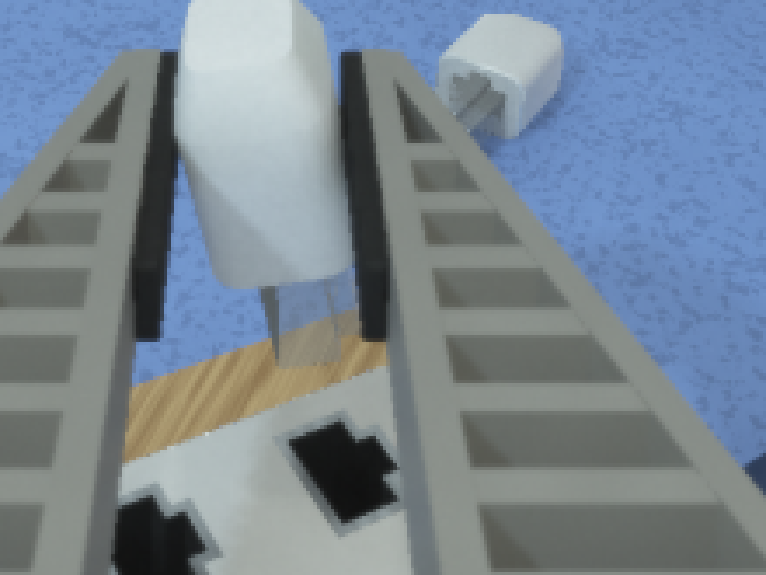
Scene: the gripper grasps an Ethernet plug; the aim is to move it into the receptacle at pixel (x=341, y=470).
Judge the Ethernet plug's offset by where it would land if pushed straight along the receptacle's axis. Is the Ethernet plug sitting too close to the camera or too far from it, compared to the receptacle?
Too far
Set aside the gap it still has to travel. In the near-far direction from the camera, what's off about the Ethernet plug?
It's too far from the camera.
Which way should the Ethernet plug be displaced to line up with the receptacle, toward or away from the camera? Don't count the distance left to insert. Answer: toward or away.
toward
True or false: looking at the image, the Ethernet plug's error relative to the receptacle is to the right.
False
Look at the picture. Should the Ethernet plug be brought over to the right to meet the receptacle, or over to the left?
right
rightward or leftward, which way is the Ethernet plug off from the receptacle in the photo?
leftward
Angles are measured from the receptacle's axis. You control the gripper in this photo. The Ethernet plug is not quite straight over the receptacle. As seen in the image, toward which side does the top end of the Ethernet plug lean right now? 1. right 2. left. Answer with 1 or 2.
2
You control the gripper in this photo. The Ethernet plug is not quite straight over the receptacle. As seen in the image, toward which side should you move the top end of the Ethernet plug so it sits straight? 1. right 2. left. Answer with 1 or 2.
1
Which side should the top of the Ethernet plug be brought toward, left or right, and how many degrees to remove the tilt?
Right, 12°
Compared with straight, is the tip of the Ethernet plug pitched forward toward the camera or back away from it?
The tip is pitched back away from the camera.
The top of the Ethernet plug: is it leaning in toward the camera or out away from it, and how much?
In toward the camera, 6 degrees
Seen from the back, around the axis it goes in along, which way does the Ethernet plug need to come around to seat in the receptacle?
Counterclockwise
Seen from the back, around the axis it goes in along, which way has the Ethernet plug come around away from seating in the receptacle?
Clockwise
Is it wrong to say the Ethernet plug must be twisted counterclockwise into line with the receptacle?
No
